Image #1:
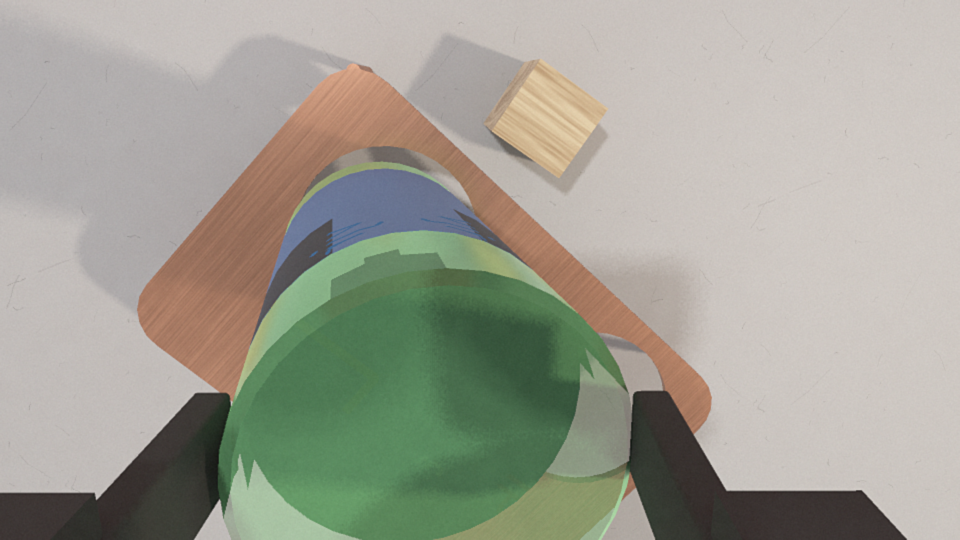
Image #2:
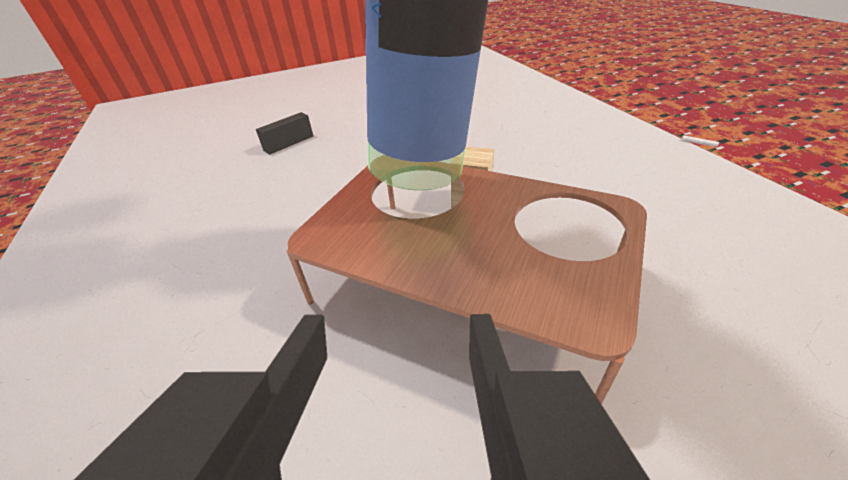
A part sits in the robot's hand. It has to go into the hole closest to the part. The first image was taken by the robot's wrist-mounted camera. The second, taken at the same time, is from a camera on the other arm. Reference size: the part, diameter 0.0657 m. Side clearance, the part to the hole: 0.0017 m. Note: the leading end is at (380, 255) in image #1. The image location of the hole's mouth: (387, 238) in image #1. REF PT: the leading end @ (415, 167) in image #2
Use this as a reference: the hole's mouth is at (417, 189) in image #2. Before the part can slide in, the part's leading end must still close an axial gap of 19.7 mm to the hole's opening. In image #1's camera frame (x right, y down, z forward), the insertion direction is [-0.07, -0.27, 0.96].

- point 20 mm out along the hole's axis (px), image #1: (383, 251)
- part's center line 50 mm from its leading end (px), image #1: (392, 298)
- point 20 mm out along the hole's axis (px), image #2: (415, 165)
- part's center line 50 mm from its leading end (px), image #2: (420, 94)
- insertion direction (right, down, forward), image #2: [0.06, 0.75, 0.66]
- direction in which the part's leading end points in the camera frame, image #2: [-0.08, 0.78, 0.63]
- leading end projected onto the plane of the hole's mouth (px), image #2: (417, 191)
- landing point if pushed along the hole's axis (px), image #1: (384, 242)

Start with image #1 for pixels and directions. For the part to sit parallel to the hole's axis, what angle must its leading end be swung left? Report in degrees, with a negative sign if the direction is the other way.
-8.2

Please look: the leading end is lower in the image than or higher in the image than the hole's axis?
lower

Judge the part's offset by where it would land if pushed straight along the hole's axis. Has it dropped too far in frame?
Yes

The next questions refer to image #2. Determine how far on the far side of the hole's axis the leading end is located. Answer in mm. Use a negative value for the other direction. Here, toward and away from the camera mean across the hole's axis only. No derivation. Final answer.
-1.7
